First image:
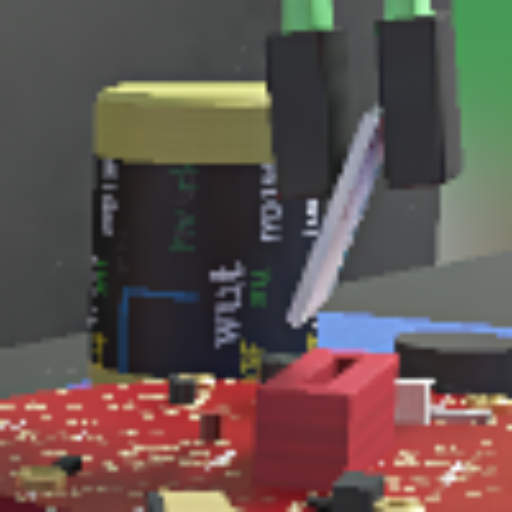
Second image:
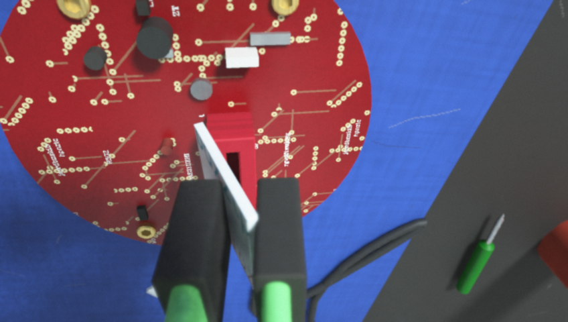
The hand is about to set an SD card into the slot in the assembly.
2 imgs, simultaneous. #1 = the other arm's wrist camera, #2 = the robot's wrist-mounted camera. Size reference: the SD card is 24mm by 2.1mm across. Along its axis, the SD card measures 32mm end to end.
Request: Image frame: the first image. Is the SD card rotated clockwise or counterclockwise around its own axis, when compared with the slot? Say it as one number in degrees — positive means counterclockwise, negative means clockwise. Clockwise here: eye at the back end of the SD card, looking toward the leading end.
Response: 2

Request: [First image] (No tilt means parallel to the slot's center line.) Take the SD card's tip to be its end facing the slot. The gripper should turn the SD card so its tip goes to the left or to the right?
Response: So the tip goes to the right.

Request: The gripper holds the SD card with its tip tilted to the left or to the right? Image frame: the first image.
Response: The tip is tilted to the left.

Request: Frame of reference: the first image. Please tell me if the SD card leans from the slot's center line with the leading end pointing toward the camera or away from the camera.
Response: away

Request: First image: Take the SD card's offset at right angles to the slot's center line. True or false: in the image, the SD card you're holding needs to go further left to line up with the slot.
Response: False

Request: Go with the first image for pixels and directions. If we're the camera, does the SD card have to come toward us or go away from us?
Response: toward us

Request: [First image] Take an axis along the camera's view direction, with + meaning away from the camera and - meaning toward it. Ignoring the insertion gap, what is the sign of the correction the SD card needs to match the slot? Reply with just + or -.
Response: -

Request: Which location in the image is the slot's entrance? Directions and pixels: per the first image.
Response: (330, 369)

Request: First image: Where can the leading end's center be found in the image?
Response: (307, 310)

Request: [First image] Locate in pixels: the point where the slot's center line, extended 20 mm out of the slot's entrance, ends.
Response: (338, 229)

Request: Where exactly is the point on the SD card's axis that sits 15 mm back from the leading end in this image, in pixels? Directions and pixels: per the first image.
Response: (343, 216)

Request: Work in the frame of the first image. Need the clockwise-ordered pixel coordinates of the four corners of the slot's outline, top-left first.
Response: (298, 383), (336, 354), (360, 356), (323, 385)

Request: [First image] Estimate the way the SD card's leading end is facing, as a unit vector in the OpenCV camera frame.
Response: [-0.28, 0.88, 0.39]

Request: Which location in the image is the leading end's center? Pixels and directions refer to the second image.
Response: (205, 161)

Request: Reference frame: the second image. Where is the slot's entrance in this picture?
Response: (234, 187)

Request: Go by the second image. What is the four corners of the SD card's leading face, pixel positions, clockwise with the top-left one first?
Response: (193, 124), (202, 121), (214, 192), (207, 194)

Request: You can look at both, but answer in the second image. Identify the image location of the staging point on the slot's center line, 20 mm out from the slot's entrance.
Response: (238, 240)

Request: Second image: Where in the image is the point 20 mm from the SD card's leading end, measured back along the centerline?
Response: (233, 215)

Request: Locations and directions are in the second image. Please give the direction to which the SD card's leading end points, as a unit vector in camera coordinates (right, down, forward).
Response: [-0.46, -0.59, 0.66]

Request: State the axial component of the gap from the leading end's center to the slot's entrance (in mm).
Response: 6.0 mm

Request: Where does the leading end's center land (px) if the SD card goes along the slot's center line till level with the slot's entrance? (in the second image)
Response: (205, 147)

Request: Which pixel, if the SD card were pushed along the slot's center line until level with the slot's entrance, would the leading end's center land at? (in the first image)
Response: (305, 349)
